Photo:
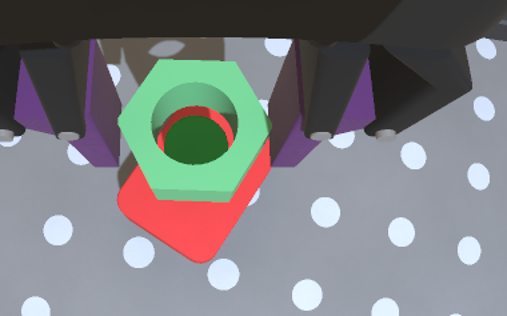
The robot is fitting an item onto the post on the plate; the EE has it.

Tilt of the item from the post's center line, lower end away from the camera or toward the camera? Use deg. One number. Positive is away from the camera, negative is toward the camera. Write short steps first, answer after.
If it were straight, the item would be seen about 17° from end-on
It's seen about 15° from end-on
Its rear end leans 17 - 15 = 2° toward the camera, so its lower end points away from the camera
Final answer: 2
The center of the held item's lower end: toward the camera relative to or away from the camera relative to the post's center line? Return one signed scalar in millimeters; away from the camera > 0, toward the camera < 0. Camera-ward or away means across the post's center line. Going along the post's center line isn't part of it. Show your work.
Lower end at [195, 141], post at [196, 145]
Gap along the axis ≈ 18.8 mm
Pushed straight on, it lands at [195, 157]
Its miss has a component of 12.3 px toward the camera
Scale that way ≈ 2.69 px/mm
Offset = 12.3 / 2.69 = 4.6 mm
Final answer: -4.6
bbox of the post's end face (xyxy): [165, 116, 226, 174]
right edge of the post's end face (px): [226, 145]
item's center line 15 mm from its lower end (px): [194, 128]
